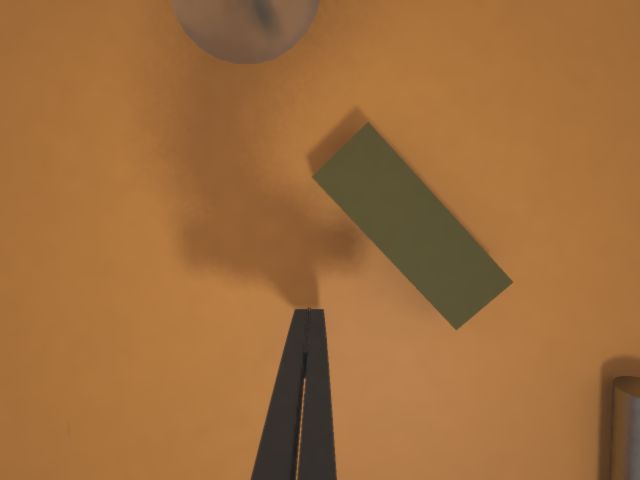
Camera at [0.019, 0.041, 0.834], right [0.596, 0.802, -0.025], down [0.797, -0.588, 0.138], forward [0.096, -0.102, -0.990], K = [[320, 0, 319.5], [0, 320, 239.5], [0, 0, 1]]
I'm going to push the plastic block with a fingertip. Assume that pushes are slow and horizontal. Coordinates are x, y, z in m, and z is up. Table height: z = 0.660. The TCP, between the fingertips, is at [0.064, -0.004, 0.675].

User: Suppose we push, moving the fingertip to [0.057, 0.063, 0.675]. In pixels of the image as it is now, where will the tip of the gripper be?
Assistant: [408, 231]

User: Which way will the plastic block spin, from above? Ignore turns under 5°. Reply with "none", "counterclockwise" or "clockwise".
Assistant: none
